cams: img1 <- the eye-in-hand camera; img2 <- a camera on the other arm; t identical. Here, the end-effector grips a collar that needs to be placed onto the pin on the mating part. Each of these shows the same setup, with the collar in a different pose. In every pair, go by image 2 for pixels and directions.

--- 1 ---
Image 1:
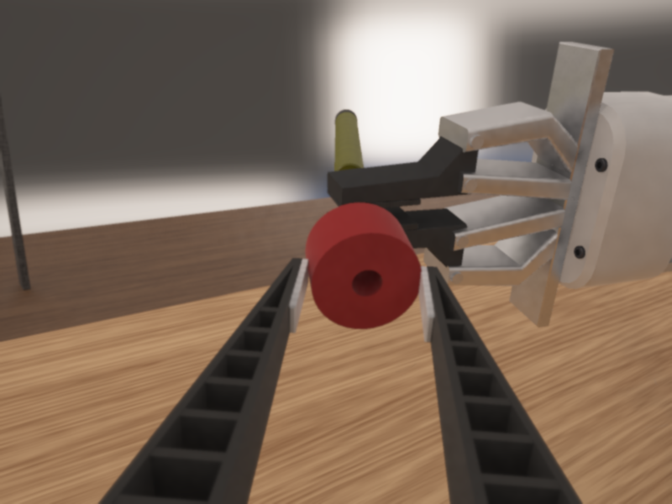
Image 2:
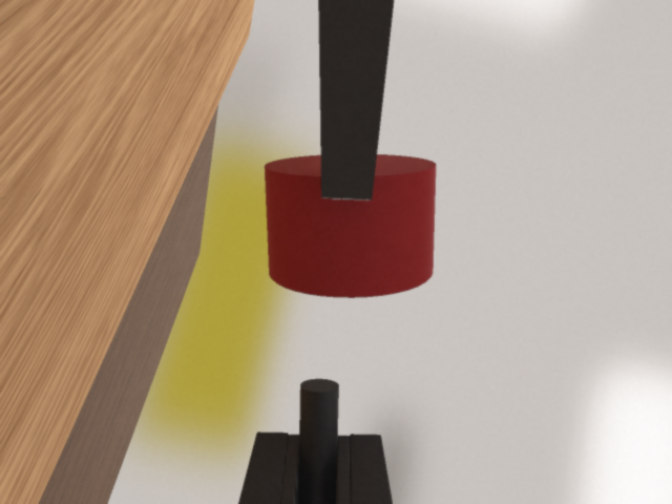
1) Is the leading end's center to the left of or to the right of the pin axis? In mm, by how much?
5.0 mm right

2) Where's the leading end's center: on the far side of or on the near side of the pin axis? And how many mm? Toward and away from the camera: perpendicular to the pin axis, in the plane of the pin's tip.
0.1 mm to the far side

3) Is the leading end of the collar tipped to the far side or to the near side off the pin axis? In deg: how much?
8° to the far side

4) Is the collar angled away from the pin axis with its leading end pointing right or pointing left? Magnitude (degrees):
2° right
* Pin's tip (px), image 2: [319, 385]
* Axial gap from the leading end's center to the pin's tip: 20.6 mm

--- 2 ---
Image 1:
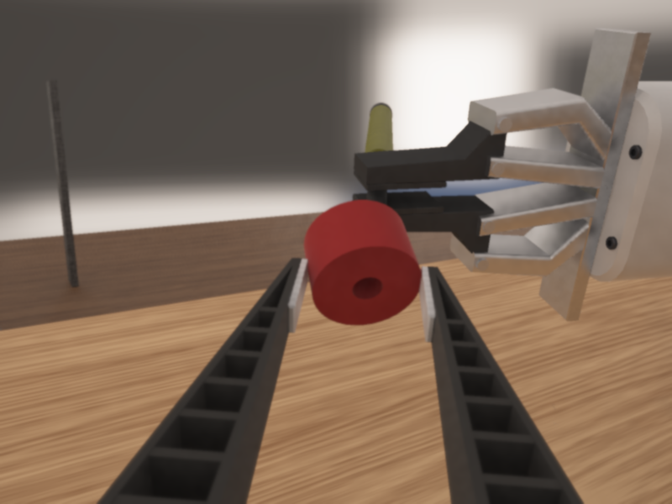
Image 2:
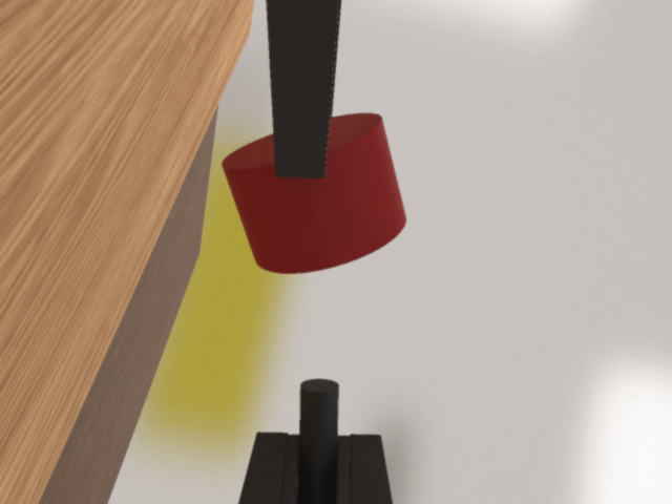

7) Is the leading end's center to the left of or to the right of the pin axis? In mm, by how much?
1.3 mm right

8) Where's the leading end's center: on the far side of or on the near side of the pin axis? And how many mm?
5.5 mm to the far side

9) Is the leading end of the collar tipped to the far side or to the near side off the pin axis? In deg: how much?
14° to the far side

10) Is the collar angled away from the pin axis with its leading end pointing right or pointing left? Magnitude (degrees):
17° right
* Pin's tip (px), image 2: [319, 385]
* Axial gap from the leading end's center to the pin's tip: 25.8 mm

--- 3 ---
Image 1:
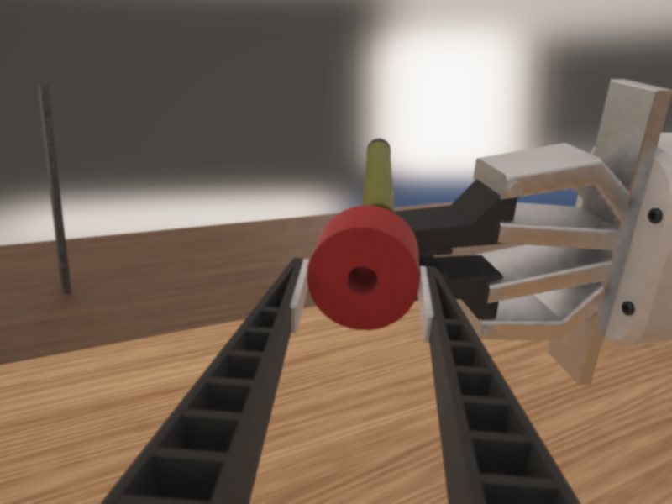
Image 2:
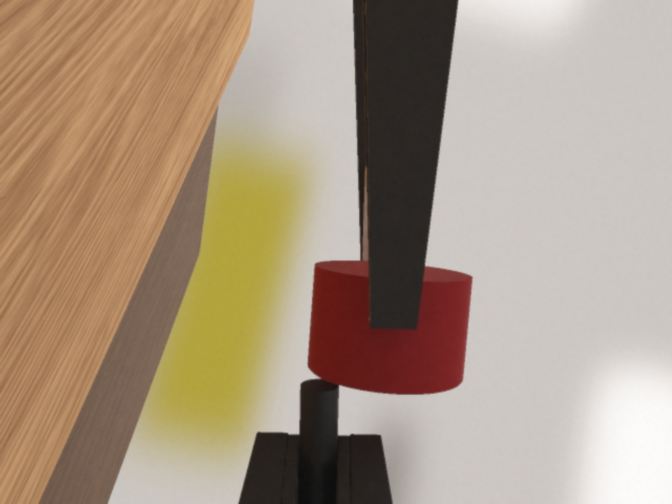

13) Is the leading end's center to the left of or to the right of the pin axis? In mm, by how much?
11.6 mm right

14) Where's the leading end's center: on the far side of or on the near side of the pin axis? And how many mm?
3.8 mm to the far side

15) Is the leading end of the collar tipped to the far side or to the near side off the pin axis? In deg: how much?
3° to the near side

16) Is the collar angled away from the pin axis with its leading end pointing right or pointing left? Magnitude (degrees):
3° left
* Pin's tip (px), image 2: [319, 385]
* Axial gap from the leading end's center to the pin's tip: 1.8 mm

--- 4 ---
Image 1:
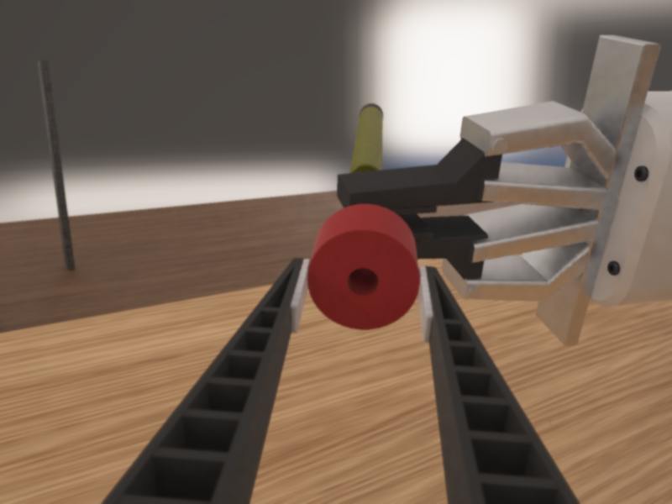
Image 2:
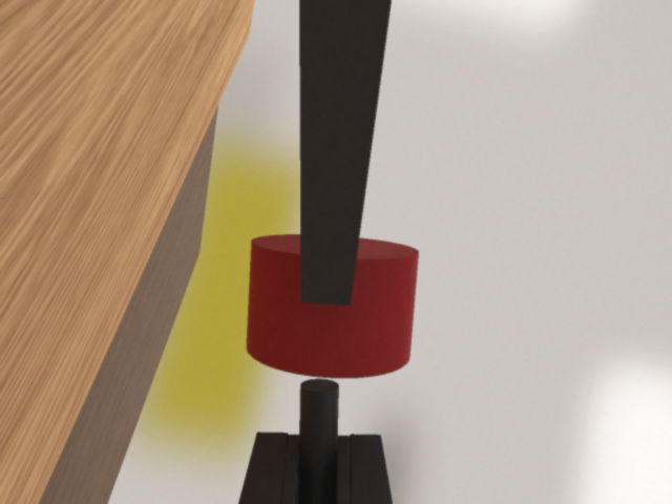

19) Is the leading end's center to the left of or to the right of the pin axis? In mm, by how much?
1.4 mm right

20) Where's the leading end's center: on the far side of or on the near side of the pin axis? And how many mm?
1.9 mm to the near side

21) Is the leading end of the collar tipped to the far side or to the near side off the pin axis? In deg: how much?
0°

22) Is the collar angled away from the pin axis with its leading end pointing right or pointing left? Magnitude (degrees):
2° left
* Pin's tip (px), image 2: [319, 385]
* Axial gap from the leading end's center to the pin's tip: 6.8 mm

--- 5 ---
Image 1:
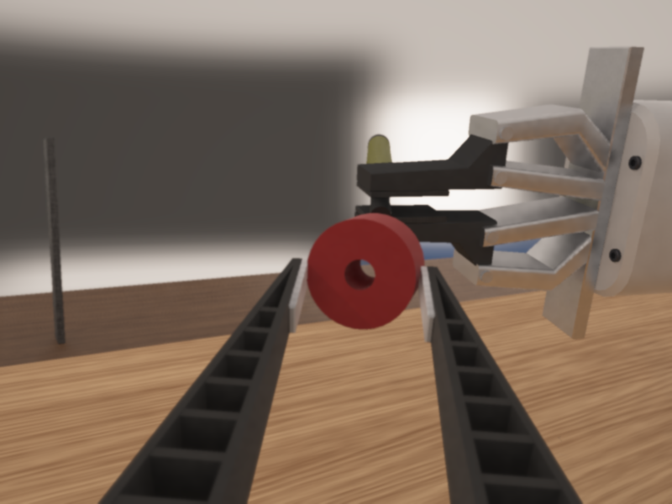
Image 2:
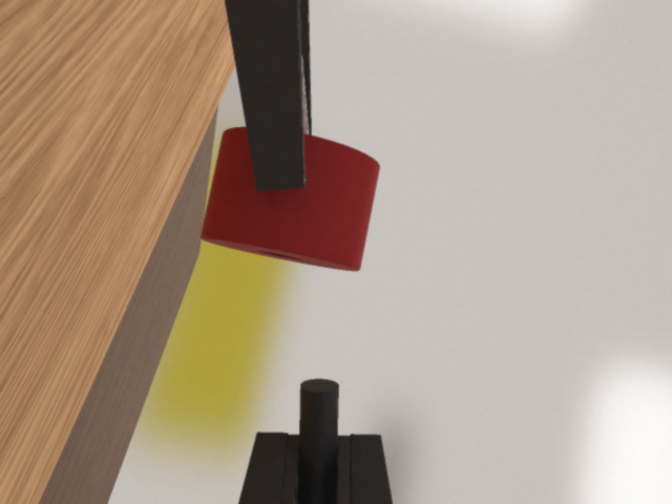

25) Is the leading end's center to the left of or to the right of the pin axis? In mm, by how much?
7.2 mm left

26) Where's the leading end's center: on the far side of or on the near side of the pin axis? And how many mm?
1.8 mm to the far side

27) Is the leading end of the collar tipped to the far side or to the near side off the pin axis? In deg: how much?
12° to the near side

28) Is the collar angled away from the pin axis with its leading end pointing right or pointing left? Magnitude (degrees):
10° left
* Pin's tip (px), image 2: [319, 385]
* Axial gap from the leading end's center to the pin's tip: 22.9 mm

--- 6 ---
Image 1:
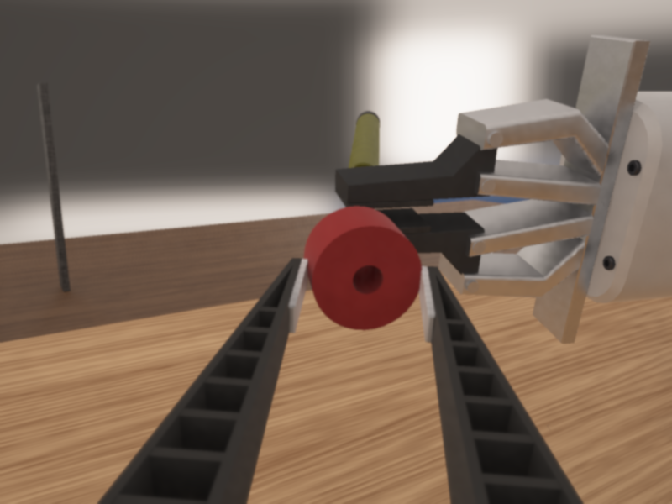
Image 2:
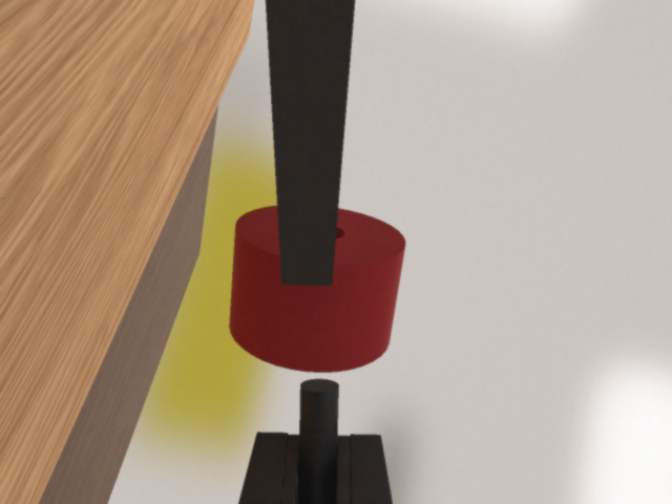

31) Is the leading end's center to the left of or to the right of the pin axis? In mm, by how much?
1.9 mm left

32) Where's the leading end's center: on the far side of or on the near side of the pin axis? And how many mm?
0.6 mm to the far side

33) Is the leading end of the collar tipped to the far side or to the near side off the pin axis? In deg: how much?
14° to the far side

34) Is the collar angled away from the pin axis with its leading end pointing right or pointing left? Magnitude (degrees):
5° left
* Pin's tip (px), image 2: [319, 385]
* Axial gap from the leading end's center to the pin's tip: 9.9 mm
